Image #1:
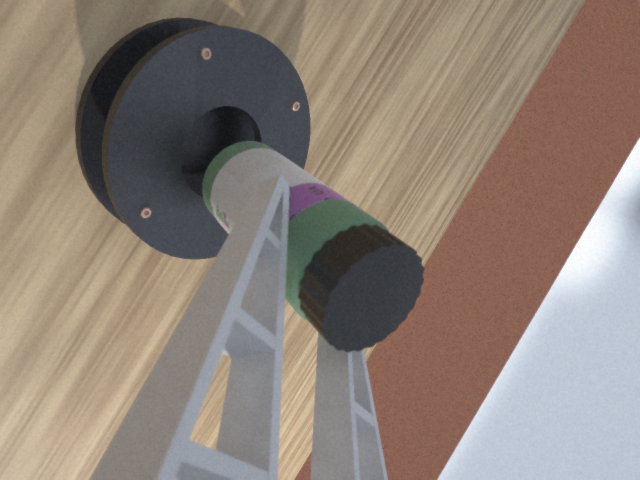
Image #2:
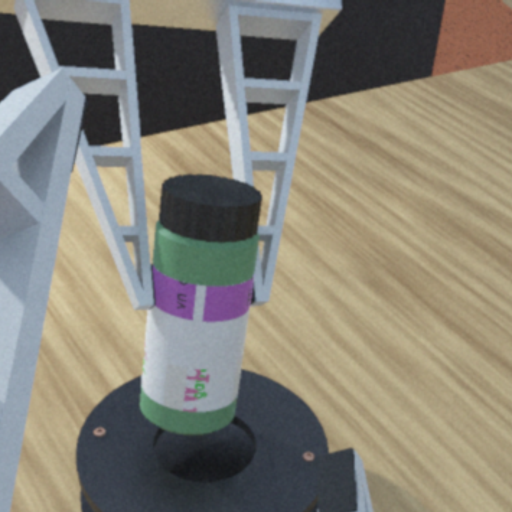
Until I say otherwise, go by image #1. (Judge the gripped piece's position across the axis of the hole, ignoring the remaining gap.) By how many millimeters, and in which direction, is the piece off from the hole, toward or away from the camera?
4 mm away from the camera

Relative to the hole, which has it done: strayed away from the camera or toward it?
away

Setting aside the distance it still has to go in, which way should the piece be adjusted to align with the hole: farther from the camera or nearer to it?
Nearer

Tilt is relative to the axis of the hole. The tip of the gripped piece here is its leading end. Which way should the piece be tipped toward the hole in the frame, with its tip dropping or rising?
dropping

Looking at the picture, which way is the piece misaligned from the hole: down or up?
Down

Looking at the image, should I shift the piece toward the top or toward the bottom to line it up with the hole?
Shift it toward the top of the image.

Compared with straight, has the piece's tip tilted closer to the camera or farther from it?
Farther from the camera.

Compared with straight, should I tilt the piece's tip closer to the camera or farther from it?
Closer to the camera.
